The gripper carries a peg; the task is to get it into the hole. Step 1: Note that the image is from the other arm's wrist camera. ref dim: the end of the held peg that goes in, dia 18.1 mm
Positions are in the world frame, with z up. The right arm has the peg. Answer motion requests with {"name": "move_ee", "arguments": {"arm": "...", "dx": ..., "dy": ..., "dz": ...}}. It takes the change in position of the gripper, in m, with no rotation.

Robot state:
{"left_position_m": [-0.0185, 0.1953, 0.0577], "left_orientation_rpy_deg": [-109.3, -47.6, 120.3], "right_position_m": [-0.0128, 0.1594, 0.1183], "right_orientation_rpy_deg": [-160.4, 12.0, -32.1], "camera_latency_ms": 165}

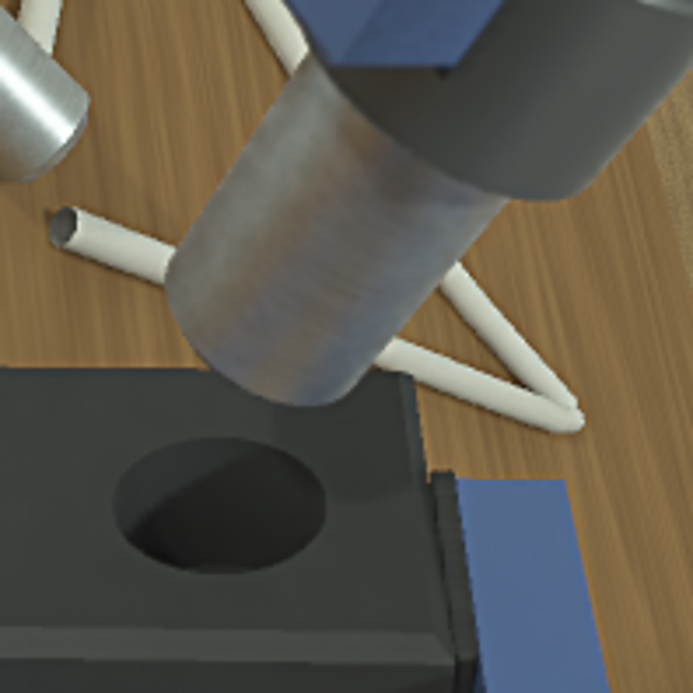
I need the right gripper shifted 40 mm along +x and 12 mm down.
{"name": "move_ee", "arguments": {"arm": "right", "dx": 0.0400, "dy": 0.0000, "dz": -0.0120}}
